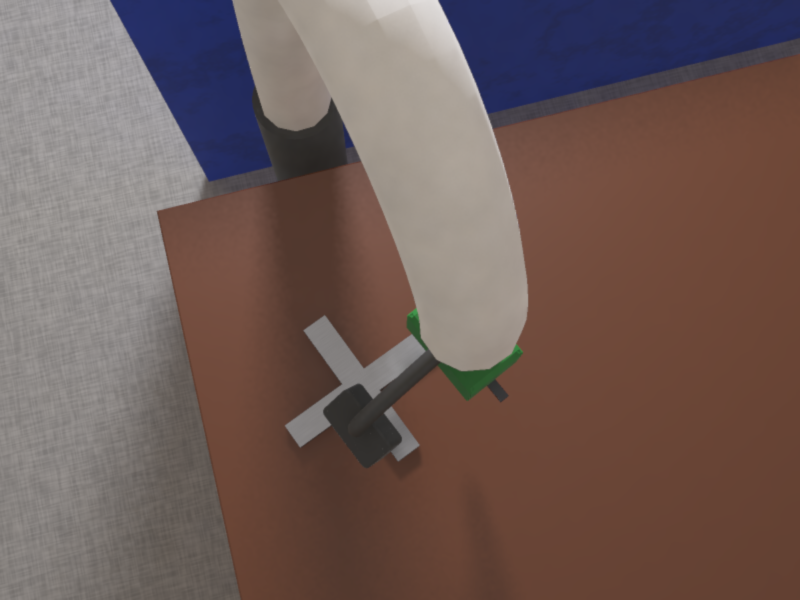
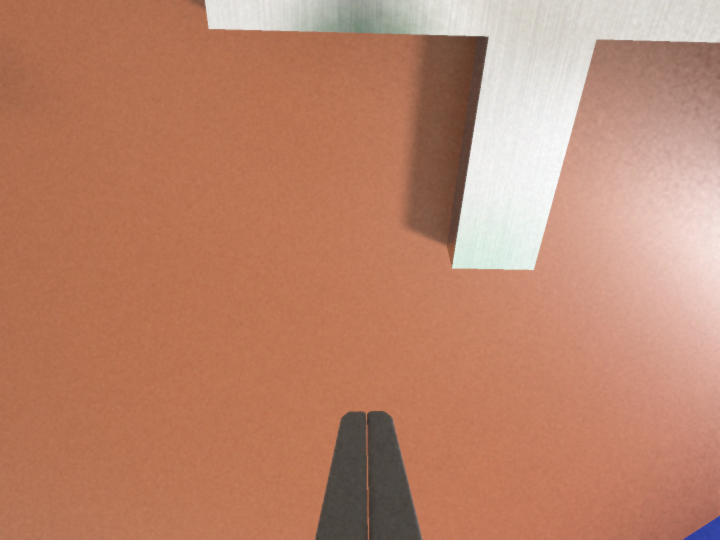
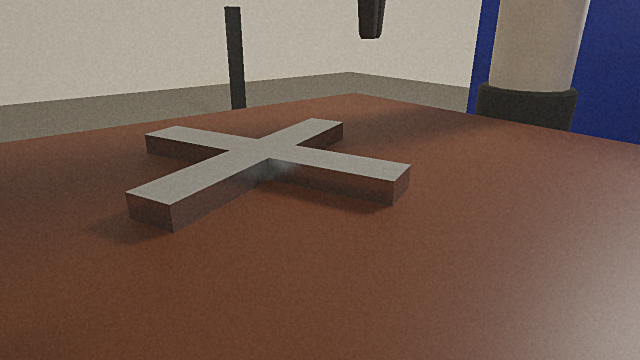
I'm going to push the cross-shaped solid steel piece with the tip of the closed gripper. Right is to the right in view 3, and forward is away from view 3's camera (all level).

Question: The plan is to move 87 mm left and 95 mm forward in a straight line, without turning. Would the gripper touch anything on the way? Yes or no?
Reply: No
